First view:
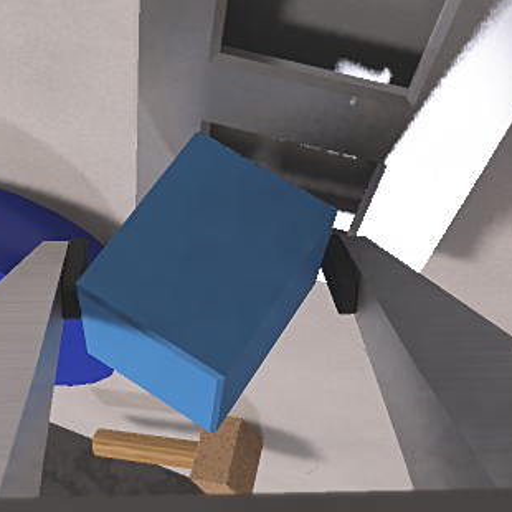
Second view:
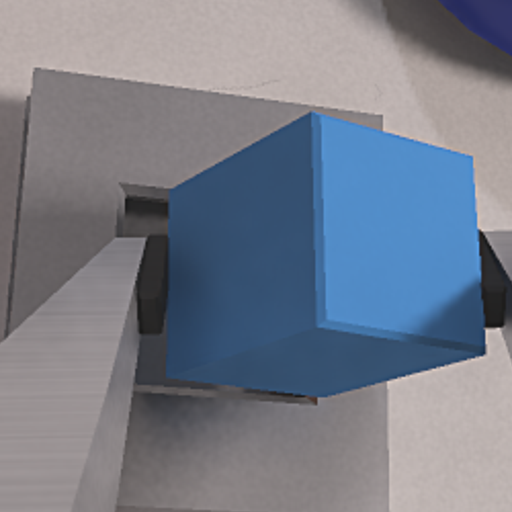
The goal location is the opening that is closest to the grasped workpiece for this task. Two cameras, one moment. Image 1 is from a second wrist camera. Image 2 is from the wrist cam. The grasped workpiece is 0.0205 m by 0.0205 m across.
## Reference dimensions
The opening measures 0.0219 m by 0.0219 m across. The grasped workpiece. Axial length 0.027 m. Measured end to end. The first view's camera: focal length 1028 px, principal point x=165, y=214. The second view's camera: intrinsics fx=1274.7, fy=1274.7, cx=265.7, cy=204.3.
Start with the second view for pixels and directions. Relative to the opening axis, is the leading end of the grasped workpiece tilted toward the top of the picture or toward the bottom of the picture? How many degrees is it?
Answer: 0°
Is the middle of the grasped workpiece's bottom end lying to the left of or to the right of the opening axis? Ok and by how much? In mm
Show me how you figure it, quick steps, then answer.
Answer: Leading end at x=244, y=296, opening at x=217, y=293
Gap along the axis ≈ 4.5 mm
Pushed straight in, it lands at x=234, y=307
Its miss has a component of 17.3 px to the right
Scale that way ≈ 8.59 px/mm
Offset = 17.3 / 8.59 = 2.0 mm
=> 2.0 mm right
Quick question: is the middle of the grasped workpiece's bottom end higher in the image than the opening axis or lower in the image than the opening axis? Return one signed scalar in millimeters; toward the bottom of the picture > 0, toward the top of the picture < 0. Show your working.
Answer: Leading end at x=244, y=296, opening at x=217, y=293
Gap along the axis ≈ 4.5 mm
Pushed straight in, it lands at x=234, y=307
Its miss has a component of 13.1 px toward the bottom of the picture
Scale that way ≈ 8.5 px/mm
Offset = 13.1 / 8.5 = 1.5 mm
=> 1.5
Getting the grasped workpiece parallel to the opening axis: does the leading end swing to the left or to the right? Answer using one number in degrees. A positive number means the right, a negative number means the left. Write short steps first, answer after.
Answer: Leading end at x=244, y=296
20 mm back along its center line: x=359, y=251
If it were straight, that would be at x=298, y=240
The difference has a component of 65.3 px to the right
At about 9.83 px/mm, that's 65.3 / 9.83 = 6.6 mm
Its rear end leans asin(6.6 / 20) = 19° that way, so its leading end points to the left
=> 19
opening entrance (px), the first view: x=281, y=188
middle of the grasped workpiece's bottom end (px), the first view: x=260, y=207
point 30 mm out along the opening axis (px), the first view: x=231, y=394
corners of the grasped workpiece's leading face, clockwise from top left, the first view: x=202, y=133, x=335, y=207, x=314, y=276, x=197, y=207
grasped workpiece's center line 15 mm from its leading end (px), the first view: x=199, y=292
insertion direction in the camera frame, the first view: [0.25, -0.85, 0.46]
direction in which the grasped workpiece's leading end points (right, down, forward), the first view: [0.56, -0.72, 0.40]
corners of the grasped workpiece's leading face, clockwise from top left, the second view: x=170, y=198, x=312, y=228, x=316, y=392, x=168, y=373
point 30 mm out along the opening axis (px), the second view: x=294, y=203
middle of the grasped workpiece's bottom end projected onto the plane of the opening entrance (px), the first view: x=267, y=179
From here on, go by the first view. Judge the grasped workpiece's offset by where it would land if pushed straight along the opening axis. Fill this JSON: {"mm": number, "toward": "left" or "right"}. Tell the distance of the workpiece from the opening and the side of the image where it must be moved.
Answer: {"mm": 2.0, "toward": "right"}
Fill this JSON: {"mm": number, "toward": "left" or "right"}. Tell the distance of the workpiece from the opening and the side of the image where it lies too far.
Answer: {"mm": 2.0, "toward": "left"}
